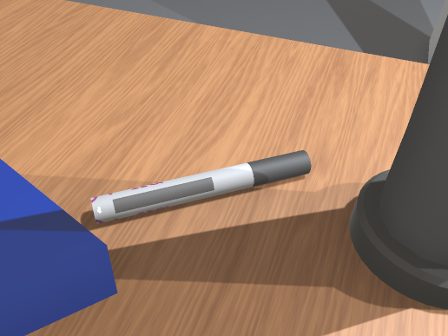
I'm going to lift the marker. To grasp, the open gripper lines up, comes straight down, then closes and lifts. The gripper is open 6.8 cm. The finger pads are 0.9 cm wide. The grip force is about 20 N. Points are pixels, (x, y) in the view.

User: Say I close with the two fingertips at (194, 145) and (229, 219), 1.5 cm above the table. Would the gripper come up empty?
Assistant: Yes
